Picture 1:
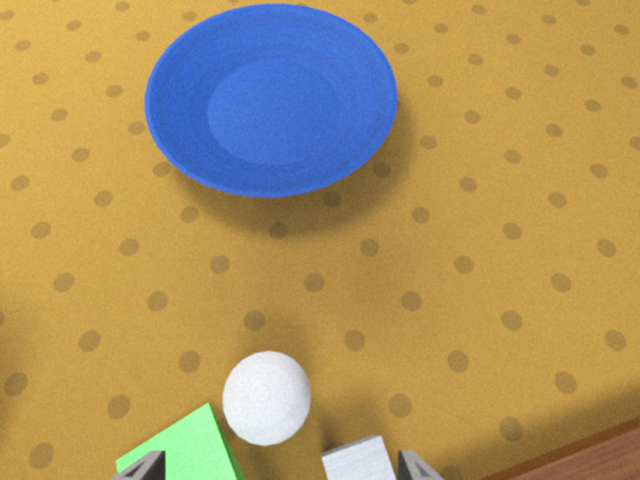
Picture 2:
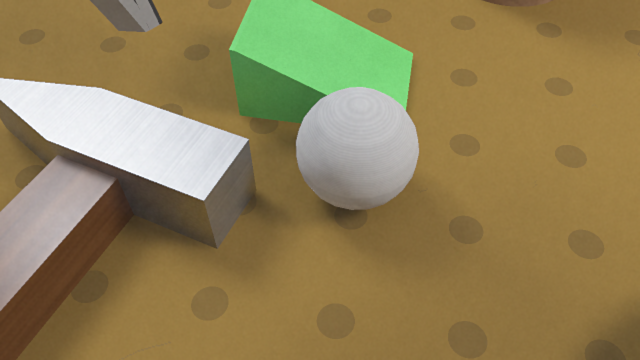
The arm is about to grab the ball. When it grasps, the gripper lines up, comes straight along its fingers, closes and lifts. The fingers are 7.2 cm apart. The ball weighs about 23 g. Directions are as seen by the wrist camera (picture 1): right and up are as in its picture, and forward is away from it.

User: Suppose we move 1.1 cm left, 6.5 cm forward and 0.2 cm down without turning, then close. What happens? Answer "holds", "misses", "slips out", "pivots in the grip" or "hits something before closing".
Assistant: holds

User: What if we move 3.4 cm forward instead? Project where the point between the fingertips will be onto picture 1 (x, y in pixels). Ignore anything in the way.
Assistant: [290, 425]

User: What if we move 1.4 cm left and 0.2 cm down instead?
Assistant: [236, 478]

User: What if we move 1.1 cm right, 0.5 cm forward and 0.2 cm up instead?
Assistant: [316, 458]
